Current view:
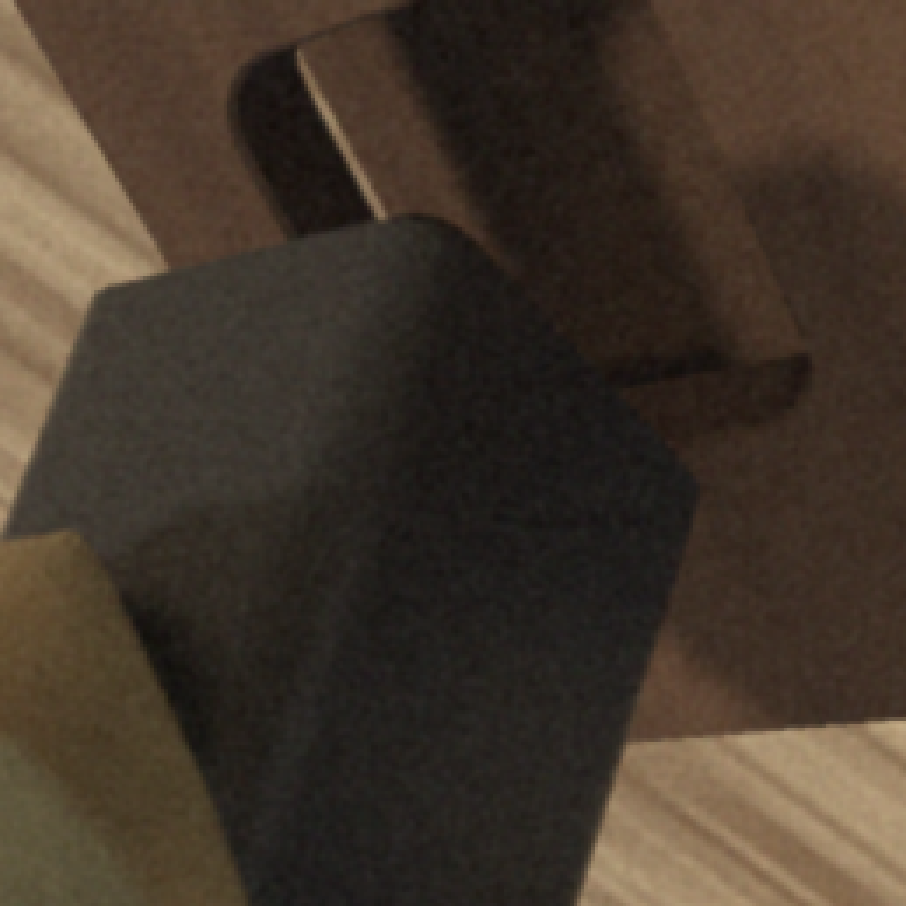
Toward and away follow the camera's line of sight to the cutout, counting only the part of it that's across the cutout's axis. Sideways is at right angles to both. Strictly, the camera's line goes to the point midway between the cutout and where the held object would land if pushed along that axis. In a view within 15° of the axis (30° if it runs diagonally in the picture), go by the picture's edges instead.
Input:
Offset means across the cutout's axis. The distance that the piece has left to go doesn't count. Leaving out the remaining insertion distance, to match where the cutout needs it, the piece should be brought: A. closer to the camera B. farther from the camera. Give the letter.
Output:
A
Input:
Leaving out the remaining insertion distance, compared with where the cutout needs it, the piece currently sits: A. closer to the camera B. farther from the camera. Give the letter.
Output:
B
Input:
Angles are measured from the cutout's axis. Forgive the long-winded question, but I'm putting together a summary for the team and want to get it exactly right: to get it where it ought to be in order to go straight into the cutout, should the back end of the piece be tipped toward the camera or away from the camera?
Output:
Toward
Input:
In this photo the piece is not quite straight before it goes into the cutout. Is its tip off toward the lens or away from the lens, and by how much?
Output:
Toward the lens, 13°
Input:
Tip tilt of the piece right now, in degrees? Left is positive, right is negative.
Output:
+17°
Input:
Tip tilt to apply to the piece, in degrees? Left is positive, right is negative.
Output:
-17°
